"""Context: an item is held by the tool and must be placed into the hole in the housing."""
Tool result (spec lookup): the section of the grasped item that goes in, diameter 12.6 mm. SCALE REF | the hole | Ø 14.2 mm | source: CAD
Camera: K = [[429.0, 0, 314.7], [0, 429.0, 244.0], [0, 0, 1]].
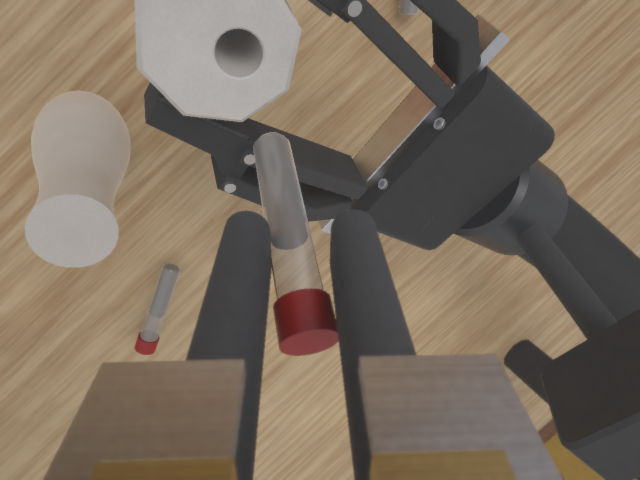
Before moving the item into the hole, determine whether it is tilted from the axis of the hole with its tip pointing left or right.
right
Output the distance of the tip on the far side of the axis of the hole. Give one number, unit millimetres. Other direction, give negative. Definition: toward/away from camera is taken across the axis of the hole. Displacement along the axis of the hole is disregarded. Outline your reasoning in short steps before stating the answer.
Tip at (271,145), hole at (239,54)
Gap along the axis ≈ 4.2 mm
Pushed straight in, it lands at (269,138)
Its miss has a component of 88.1 px away from the camera
Scale that way ≈ 2.93 px/mm
Offset = 88.1 / 2.93 = 30.1 mm
So: 30.1
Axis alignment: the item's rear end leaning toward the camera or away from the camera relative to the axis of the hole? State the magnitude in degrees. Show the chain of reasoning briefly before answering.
If it were straight, the item would be seen about 34° from end-on
It's seen about 42° from end-on
Its rear end leans 42 - 34 = 8° away from the camera, so its tip points toward the camera
So: away, 8°
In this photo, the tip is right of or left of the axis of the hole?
right
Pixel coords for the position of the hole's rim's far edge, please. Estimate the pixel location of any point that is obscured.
(245,77)
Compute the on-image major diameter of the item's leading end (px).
33 px
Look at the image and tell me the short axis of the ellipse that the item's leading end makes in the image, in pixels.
25 px
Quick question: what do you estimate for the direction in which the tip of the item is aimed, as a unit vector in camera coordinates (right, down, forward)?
[-0.19, -0.80, 0.57]
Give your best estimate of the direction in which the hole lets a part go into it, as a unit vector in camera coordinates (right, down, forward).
[-0.21, -0.71, 0.67]
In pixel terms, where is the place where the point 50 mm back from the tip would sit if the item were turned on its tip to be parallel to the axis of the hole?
(298,251)
